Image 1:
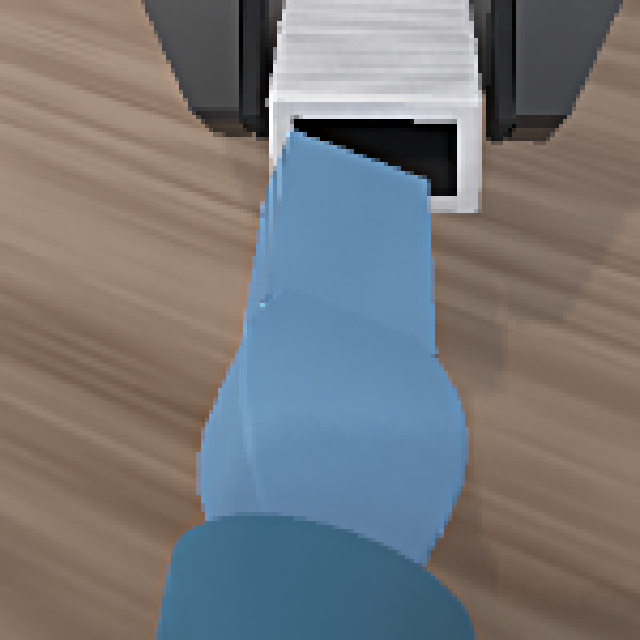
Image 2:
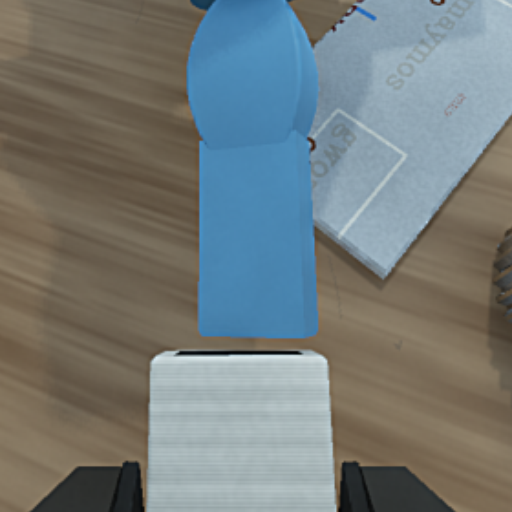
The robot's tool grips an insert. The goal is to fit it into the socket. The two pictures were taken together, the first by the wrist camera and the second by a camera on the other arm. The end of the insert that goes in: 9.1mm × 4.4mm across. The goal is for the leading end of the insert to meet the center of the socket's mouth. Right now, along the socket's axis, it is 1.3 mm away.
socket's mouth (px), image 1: [374, 157]
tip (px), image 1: [346, 181]
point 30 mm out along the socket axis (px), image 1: [367, 544]
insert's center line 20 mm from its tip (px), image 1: [333, 399]
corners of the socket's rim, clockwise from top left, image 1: [293, 118], [456, 121], [455, 196], [295, 192]
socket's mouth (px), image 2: [238, 353]
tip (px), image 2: [259, 335]
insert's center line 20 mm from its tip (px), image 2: [253, 108]
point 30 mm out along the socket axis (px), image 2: [233, 23]
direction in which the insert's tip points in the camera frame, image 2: [0.01, 0.96, -0.27]
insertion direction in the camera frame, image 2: [0.01, 0.95, -0.31]
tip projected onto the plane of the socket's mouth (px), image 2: [259, 352]
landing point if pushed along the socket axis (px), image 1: [347, 169]
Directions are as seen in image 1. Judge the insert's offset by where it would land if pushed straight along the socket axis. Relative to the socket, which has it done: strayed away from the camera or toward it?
away
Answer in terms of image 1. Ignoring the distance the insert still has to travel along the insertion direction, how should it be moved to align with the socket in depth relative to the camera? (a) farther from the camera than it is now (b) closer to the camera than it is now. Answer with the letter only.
b
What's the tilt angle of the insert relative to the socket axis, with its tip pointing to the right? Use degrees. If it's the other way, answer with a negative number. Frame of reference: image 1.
0
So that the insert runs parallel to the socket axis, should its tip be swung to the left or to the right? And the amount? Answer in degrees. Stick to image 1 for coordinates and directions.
0 deg
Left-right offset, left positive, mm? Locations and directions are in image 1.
2 mm
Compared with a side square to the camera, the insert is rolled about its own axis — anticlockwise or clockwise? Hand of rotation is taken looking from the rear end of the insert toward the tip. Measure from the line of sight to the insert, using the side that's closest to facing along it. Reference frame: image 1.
clockwise
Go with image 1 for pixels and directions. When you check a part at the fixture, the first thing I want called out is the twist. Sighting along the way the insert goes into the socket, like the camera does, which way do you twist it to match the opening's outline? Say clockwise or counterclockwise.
counterclockwise
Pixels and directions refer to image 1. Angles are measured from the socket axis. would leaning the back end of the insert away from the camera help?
yes
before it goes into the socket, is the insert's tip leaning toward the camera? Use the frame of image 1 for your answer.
no
